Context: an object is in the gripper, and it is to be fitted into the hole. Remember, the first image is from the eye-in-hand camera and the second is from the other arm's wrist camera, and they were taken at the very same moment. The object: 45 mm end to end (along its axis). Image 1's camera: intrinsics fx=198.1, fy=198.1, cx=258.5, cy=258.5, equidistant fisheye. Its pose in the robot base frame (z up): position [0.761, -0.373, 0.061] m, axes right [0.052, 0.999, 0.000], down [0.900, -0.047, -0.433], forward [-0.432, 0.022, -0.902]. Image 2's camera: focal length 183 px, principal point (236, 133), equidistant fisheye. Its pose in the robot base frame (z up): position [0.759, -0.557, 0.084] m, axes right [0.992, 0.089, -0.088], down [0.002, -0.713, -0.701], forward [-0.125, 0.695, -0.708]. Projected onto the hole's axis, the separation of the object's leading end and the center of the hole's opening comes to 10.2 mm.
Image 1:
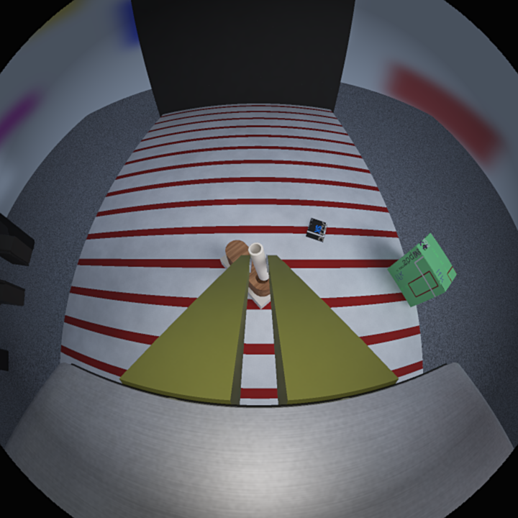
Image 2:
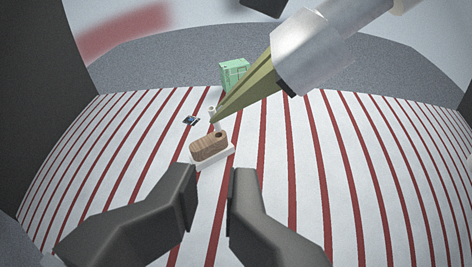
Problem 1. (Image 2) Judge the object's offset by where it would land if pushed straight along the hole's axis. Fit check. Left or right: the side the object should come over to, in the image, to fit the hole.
Left
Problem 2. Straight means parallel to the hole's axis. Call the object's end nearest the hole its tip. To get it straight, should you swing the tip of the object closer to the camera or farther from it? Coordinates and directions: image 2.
closer
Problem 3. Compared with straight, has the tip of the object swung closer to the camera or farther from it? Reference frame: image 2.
farther
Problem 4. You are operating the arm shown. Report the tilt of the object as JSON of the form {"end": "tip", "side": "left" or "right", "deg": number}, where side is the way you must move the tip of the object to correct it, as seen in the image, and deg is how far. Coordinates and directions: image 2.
{"end": "tip", "side": "left", "deg": 5}
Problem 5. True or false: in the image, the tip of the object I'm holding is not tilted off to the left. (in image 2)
True
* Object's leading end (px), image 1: (264, 275)
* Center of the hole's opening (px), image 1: (262, 277)
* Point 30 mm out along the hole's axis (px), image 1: (262, 264)
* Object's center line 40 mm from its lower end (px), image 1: (256, 252)
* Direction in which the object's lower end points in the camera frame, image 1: [0.15, 0.46, 0.87]
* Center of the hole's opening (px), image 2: (218, 134)
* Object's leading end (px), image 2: (218, 129)
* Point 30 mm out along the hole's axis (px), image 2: (215, 120)
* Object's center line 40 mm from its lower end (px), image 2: (212, 111)
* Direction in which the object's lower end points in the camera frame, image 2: [0.15, 0.59, 0.80]
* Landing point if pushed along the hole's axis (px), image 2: (219, 134)
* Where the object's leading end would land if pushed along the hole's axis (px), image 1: (263, 278)
